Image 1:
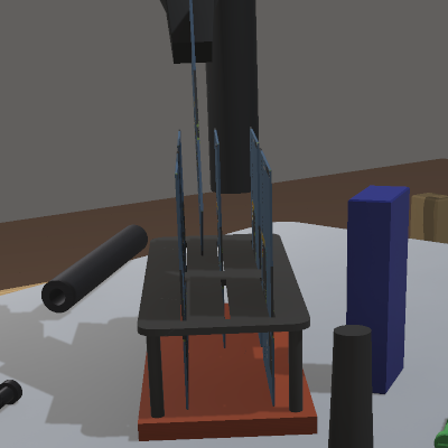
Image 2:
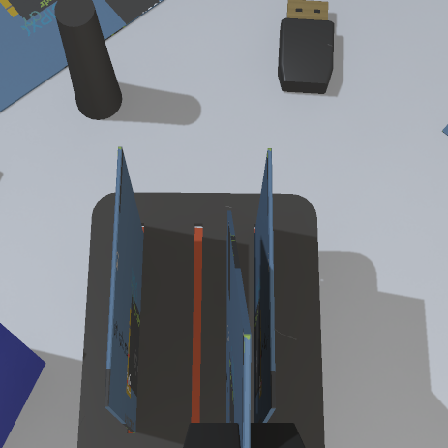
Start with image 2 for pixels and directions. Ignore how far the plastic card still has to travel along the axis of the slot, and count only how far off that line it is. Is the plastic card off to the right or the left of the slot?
It's off to the right.
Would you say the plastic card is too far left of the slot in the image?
No
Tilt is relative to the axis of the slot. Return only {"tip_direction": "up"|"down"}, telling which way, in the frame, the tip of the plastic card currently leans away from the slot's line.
{"tip_direction": "up"}
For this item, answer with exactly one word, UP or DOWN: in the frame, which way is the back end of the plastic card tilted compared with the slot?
DOWN
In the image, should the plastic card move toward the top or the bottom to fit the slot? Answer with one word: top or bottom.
top
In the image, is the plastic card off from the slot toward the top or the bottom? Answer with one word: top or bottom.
bottom
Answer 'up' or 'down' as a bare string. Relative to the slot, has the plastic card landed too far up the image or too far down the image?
down
